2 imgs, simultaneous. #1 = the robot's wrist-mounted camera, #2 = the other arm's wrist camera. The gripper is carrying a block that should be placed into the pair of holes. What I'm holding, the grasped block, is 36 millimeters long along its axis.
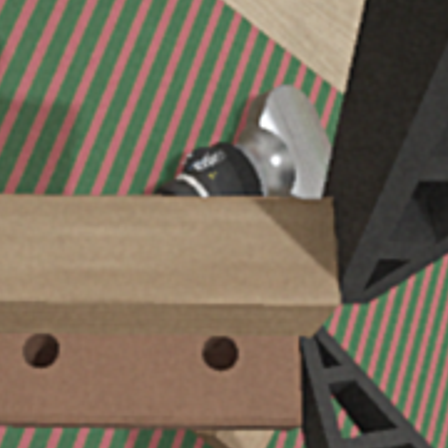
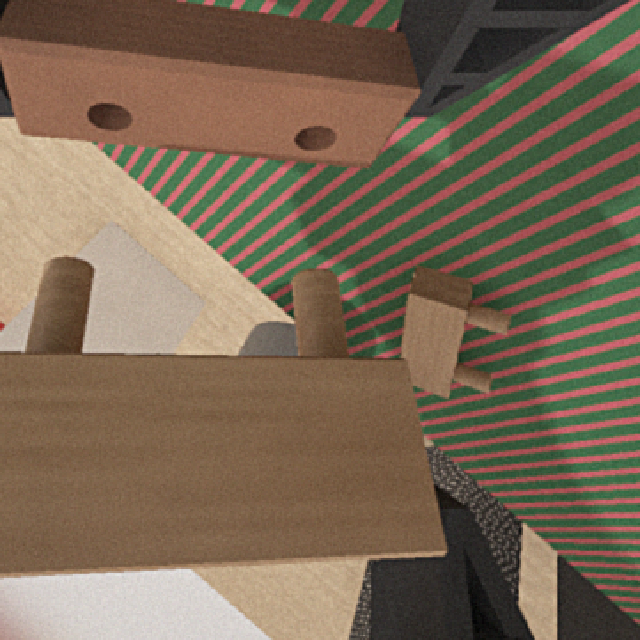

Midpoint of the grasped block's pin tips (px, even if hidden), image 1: (136, 310)
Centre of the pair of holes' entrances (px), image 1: (130, 351)
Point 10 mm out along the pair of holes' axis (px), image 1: (128, 342)
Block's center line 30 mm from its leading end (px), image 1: (124, 260)
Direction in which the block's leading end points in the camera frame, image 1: [0.00, 0.25, 0.97]
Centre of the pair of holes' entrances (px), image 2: (215, 128)
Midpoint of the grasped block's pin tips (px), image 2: (196, 270)
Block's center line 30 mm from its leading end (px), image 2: (190, 501)
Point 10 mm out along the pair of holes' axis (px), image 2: (214, 173)
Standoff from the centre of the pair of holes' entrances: 27.1 mm
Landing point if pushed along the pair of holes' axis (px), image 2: (203, 135)
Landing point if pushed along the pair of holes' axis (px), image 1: (140, 339)
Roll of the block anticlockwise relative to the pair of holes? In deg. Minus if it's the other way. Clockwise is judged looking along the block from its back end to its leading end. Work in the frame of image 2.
0
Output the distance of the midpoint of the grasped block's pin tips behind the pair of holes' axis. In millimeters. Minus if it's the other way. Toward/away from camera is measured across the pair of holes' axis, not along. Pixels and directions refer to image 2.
2.5
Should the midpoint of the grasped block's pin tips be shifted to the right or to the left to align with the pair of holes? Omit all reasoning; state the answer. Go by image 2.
Right
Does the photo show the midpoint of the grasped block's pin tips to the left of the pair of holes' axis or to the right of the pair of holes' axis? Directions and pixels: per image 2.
Left
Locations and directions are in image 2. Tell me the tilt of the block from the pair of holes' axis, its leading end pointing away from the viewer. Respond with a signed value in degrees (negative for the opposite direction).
0
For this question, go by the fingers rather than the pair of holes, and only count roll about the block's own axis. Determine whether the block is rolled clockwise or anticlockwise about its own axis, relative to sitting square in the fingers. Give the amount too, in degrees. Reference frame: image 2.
0°
